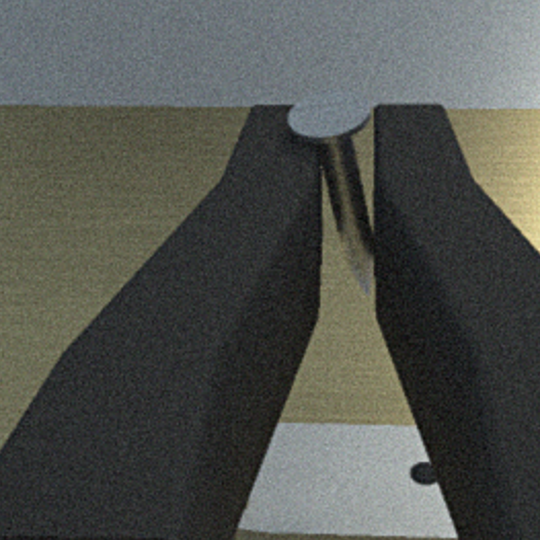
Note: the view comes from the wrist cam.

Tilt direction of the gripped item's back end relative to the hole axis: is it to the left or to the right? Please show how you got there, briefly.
Tip at (368,293)
30 mm back along its center line: (330,119)
If it were straight, that would be at (368,99)
The difference has a component of 36.3 px to the left
At about 8.08 px/mm, that's 36.3 / 8.08 = 4.5 mm
Its back end leans asin(4.5 / 30) = 9° that way, so its tip points to the right
So: left
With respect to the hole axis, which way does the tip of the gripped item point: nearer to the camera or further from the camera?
further
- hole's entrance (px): (425,473)
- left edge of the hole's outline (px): (409,472)
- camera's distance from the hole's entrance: 17.1 cm
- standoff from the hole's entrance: 34.8 mm
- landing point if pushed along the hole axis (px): (367,474)
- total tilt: 12 deg
